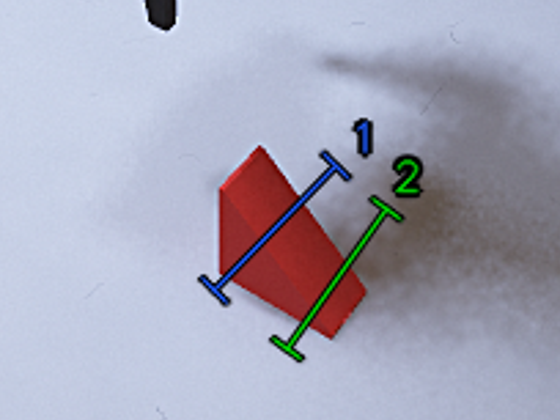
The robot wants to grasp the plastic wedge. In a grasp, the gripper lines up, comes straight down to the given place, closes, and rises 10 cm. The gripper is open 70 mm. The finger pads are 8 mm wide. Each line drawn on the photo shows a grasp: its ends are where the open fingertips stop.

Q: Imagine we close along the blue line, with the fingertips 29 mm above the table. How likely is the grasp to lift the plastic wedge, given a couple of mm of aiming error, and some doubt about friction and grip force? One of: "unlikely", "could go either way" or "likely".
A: likely
